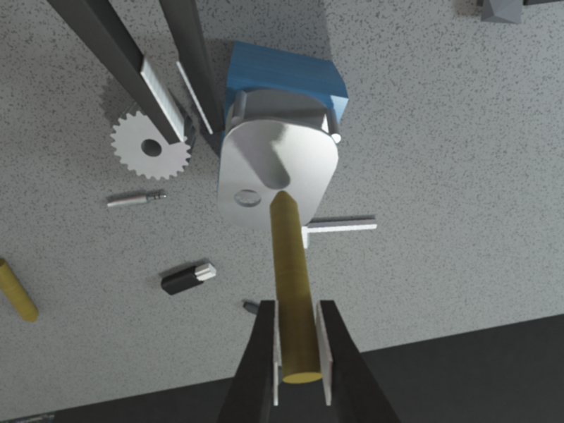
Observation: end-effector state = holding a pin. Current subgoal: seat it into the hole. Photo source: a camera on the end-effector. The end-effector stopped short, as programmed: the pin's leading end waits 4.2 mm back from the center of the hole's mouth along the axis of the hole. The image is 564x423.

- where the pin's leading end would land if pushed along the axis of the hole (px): x=282, y=188
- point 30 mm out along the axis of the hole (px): x=243, y=246

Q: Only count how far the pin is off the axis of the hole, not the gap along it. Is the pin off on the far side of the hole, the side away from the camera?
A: No
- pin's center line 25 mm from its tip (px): x=286, y=234
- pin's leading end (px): x=282, y=194

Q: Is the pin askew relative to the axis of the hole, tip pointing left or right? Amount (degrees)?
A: left, 5°

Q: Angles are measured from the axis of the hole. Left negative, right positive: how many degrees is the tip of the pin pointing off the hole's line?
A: -5°
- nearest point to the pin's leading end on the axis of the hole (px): x=247, y=204
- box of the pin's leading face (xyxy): [276, 190, 287, 198]
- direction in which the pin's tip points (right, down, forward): [-0.08, -0.77, 0.63]
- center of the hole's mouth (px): x=247, y=198
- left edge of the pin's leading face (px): x=276, y=194
